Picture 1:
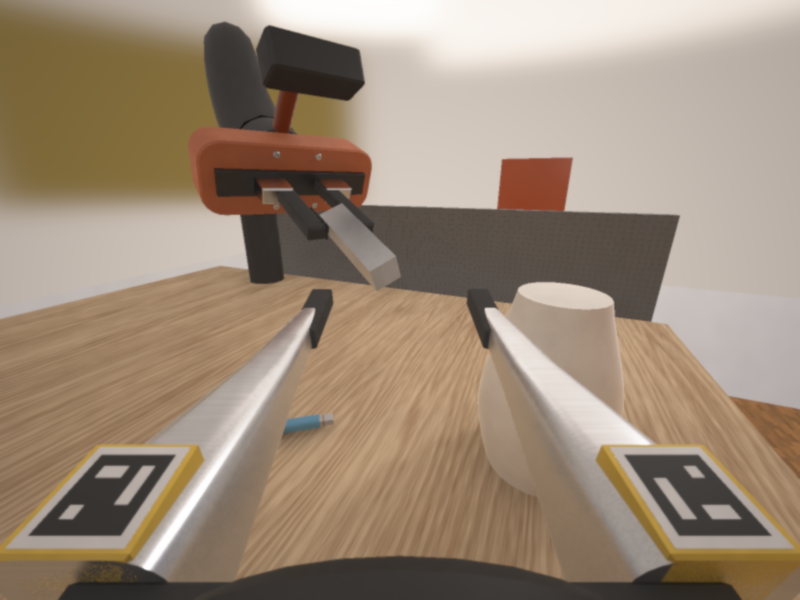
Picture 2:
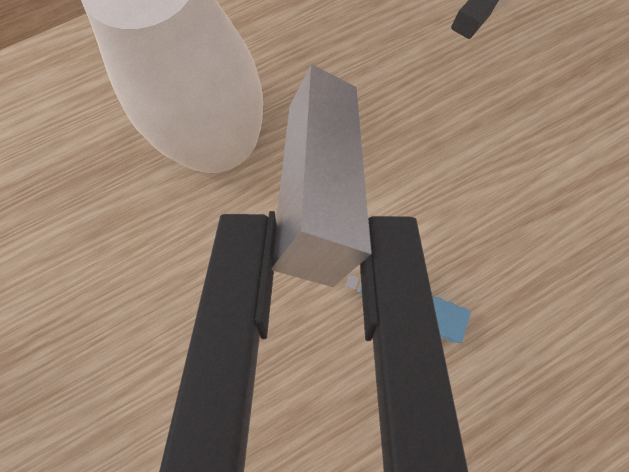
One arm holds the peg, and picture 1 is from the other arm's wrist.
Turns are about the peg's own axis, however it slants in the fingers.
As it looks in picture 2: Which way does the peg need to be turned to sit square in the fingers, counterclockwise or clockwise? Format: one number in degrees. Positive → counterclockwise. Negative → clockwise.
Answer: 27
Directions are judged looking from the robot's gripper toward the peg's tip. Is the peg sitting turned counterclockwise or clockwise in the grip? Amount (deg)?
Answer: Clockwise, 27°
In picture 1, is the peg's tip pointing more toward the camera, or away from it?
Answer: Toward
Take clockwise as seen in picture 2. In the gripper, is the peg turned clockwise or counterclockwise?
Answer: Clockwise
